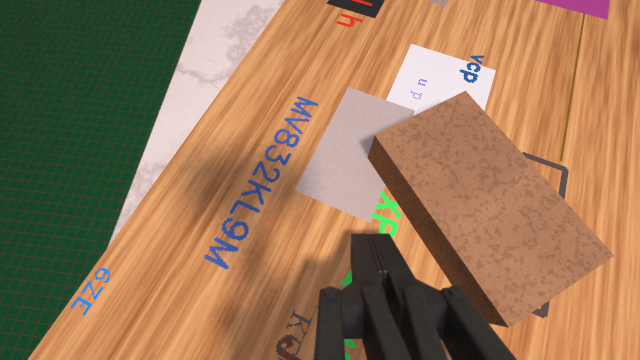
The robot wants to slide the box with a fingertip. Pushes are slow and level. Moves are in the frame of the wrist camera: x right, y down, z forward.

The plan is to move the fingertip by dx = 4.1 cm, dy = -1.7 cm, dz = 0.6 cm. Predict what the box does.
It slides along with almost no turn.

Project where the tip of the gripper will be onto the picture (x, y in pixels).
(442, 213)

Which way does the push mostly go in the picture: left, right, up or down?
right

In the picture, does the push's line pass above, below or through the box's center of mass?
Through it
